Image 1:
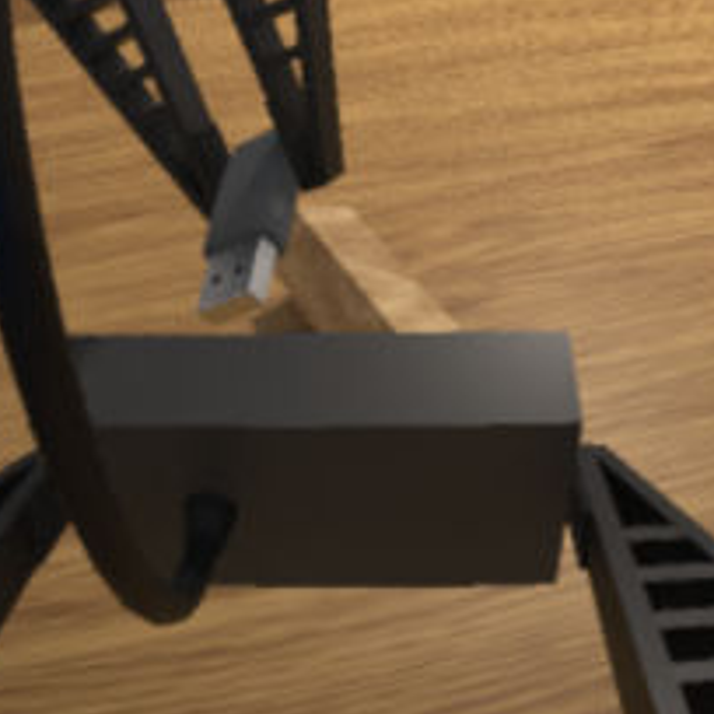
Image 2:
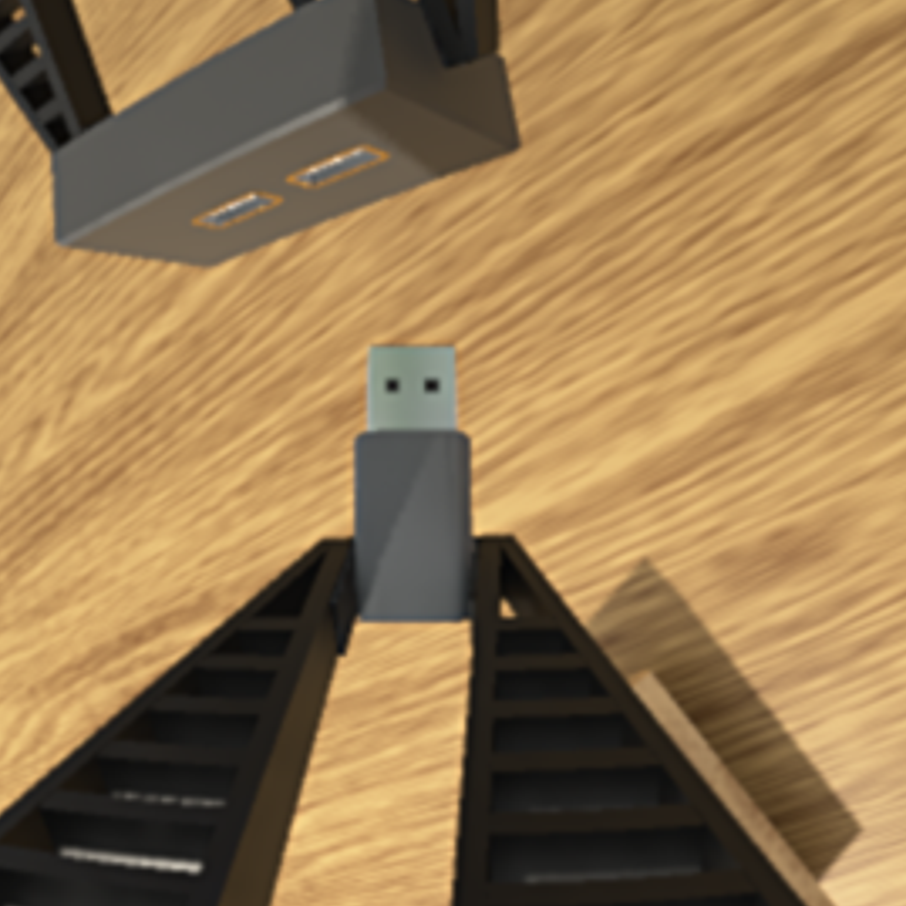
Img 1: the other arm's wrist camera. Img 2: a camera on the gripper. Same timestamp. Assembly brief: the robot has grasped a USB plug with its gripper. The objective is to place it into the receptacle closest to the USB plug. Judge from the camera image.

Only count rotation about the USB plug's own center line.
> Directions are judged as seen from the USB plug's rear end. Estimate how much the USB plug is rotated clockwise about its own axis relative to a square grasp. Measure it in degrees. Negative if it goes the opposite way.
+5.1
